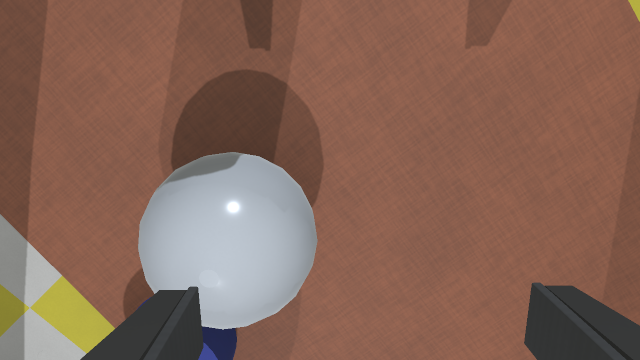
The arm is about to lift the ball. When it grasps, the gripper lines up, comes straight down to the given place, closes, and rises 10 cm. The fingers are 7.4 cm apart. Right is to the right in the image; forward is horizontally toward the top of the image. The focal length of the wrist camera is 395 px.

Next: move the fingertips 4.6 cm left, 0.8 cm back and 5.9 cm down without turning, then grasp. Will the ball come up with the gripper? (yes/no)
yes

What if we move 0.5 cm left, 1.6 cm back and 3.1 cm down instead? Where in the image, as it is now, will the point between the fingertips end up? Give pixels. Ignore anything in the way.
(336, 304)

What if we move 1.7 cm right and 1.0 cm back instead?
(434, 352)

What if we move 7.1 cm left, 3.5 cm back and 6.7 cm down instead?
(171, 297)

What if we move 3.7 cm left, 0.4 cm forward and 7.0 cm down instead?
(252, 205)
